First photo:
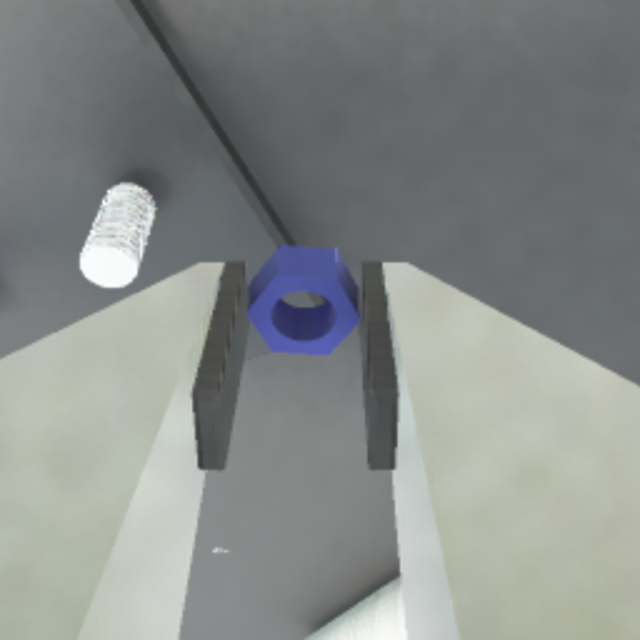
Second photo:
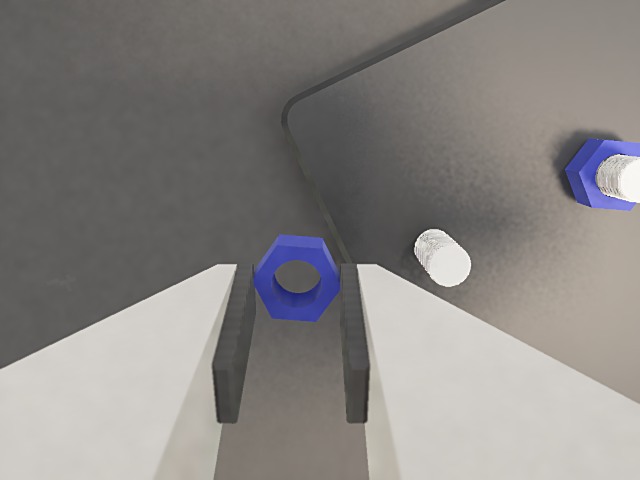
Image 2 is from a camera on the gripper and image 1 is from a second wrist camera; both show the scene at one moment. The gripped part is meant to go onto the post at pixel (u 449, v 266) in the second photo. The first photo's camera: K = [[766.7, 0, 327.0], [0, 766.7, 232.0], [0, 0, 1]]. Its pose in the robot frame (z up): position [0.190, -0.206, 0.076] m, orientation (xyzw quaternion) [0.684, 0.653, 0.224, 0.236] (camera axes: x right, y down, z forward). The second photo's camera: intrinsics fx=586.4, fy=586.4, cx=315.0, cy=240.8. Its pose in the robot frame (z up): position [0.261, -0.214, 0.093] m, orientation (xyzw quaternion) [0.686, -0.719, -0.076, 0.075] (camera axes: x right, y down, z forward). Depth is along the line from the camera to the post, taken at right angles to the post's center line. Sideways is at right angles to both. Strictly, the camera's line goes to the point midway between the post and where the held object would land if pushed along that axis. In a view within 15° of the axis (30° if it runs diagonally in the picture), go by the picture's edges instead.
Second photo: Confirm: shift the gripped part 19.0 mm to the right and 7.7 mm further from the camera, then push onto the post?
No. Tilt the gripped part's back end 4 degrees nearer to the camera, pivoting on its leading end. Then make that move, and guide it straight on.
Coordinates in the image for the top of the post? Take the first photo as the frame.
(108, 267)
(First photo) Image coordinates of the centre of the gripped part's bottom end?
(305, 284)
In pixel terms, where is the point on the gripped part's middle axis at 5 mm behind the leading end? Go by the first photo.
(303, 316)
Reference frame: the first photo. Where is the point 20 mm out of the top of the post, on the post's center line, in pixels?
(53, 424)
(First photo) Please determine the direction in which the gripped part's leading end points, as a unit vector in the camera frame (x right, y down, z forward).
[0.00, -0.56, 0.83]
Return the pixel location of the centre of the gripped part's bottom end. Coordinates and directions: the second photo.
(298, 270)
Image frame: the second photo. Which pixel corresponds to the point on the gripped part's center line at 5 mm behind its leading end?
(296, 284)
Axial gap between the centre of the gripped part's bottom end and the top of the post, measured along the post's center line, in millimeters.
2.4 mm
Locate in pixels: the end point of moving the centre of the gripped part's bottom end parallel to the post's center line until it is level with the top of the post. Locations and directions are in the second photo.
(298, 266)
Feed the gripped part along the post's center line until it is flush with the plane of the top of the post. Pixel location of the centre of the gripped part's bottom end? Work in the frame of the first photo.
(305, 268)
